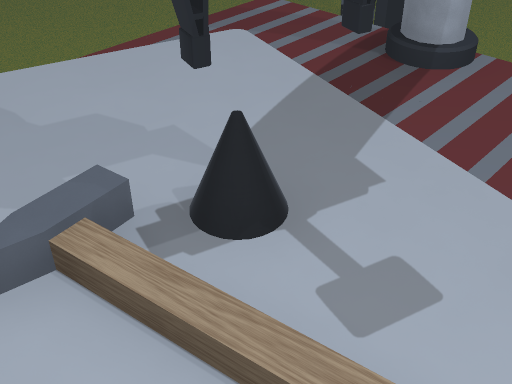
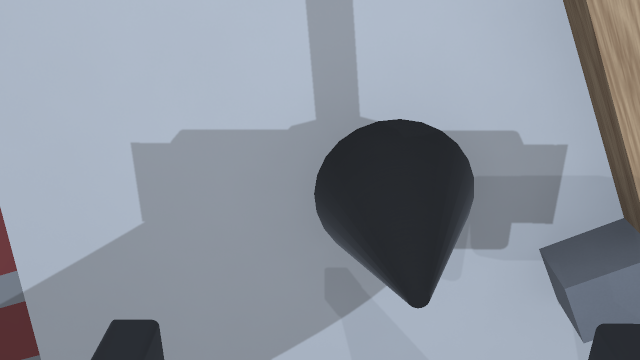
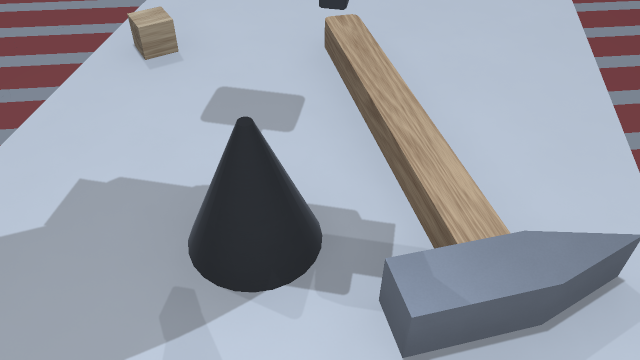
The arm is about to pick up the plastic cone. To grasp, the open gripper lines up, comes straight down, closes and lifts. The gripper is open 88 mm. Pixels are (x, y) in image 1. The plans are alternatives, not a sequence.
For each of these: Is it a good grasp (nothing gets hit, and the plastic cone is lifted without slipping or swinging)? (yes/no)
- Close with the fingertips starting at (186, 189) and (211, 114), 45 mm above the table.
no
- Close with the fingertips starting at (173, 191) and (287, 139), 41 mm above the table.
yes
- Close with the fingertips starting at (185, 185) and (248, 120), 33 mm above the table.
no
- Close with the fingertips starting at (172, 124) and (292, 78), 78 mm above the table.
no
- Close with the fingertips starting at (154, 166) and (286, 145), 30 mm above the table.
no
